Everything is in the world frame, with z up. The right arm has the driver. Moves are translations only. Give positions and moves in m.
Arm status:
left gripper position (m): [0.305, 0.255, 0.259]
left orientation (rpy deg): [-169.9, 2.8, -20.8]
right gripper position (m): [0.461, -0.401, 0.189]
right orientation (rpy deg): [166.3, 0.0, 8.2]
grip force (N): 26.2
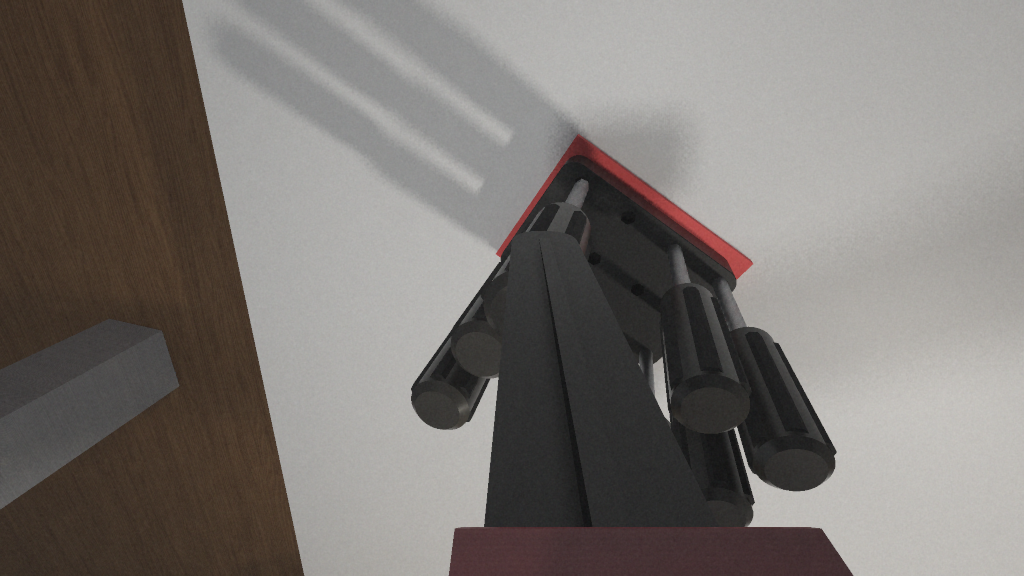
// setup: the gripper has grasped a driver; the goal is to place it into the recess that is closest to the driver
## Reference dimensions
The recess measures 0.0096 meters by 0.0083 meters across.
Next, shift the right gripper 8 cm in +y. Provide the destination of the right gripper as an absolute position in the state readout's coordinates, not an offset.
[0.461, -0.321, 0.189]
